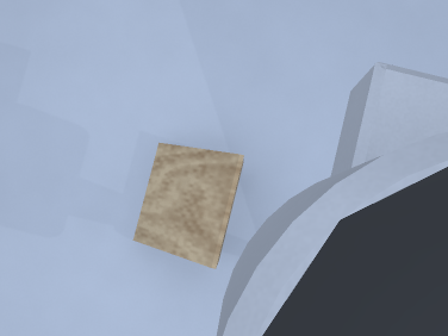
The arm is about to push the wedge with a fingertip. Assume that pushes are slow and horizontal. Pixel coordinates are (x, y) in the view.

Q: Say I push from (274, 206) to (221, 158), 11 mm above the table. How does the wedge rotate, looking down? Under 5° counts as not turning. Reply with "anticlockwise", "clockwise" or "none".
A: anticlockwise
